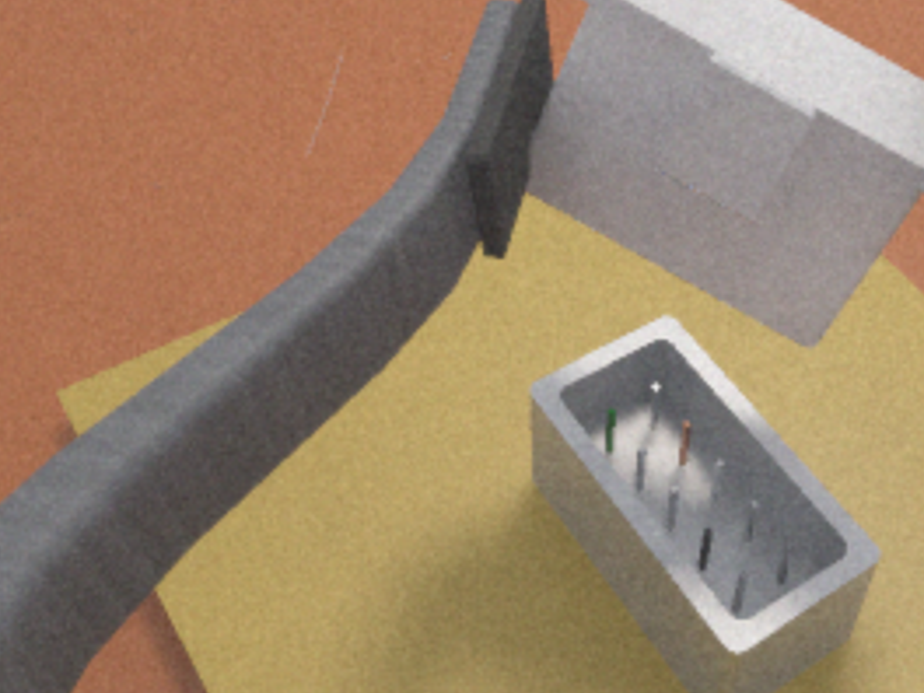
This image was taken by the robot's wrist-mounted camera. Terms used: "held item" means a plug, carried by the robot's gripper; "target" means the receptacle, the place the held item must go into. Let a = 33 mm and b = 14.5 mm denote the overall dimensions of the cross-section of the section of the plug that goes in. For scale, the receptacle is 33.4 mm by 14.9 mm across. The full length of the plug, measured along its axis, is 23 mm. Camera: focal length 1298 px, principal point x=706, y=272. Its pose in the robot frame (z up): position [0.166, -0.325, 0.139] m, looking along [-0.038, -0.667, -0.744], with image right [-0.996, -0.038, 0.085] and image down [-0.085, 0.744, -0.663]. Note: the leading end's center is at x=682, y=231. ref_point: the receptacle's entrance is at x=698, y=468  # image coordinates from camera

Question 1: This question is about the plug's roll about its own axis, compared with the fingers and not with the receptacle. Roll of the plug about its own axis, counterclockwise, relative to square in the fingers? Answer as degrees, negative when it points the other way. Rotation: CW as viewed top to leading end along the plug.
-9
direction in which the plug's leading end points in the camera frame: [-0.41, 0.69, 0.60]

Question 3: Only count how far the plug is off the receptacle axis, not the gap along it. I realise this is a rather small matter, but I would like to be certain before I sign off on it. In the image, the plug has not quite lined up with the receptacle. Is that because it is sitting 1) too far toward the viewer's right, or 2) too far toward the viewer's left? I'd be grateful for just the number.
2

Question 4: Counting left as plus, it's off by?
4.6 mm

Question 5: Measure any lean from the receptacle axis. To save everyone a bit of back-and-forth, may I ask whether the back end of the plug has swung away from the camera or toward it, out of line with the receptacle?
Away

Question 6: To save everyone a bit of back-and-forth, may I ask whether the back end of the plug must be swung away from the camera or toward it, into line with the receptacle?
Toward
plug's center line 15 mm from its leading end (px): x=747, y=115
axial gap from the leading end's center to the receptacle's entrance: 22.8 mm

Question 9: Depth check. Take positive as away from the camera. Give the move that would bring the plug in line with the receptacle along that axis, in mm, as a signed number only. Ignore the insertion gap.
-12.3

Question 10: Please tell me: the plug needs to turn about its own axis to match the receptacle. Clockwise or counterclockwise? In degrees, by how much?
35° clockwise

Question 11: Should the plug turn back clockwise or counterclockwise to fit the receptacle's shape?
clockwise

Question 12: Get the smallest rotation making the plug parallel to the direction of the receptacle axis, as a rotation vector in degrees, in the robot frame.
[-8, 19, 0]
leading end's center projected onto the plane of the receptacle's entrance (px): x=668, y=371

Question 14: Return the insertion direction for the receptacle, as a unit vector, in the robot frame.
[0.00, 0.00, -1.00]

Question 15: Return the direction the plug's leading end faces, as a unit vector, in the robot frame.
[0.33, 0.13, -0.94]

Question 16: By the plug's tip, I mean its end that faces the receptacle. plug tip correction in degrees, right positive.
19

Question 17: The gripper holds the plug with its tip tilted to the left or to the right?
The tip is tilted to the left.
